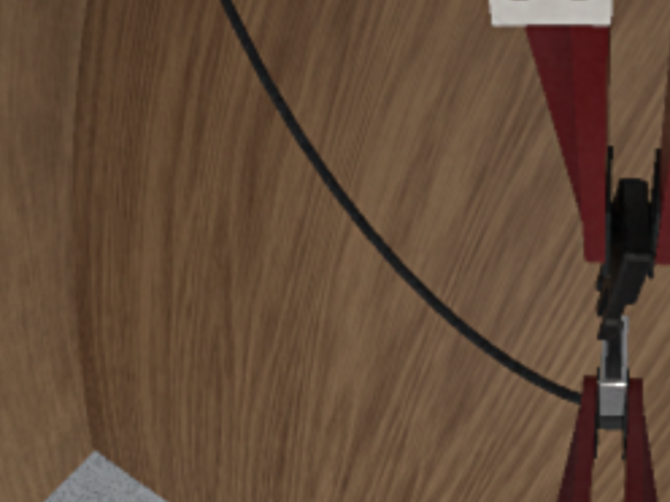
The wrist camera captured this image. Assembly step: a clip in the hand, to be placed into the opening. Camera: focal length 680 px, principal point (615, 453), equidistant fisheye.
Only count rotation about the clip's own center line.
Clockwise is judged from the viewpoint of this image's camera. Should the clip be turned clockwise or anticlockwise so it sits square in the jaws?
Clockwise
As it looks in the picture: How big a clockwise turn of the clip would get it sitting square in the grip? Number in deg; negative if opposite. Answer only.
4
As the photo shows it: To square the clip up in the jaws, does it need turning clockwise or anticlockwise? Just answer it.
Clockwise
